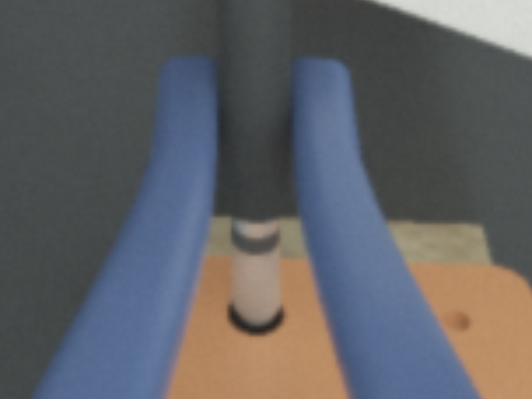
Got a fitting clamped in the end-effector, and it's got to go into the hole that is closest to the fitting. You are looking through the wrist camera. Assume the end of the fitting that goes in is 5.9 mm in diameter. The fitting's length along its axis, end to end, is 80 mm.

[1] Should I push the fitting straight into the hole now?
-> Yes. It's lined up and straight, so slide it straight in.
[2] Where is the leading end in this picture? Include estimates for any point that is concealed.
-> (256, 311)
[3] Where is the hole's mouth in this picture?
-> (255, 313)
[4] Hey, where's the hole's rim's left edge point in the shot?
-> (228, 311)
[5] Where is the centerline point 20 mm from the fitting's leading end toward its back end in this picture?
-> (255, 175)
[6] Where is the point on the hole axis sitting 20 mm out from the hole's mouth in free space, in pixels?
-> (254, 177)
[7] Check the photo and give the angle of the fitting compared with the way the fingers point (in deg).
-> 90°
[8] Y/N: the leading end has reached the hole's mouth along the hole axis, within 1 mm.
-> yes
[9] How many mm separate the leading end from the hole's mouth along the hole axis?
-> 0.2 mm
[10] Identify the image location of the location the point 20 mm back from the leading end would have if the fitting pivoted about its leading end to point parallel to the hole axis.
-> (255, 175)
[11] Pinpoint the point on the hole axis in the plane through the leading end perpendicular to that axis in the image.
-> (255, 312)
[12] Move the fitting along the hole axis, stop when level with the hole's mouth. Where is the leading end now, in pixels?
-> (256, 312)
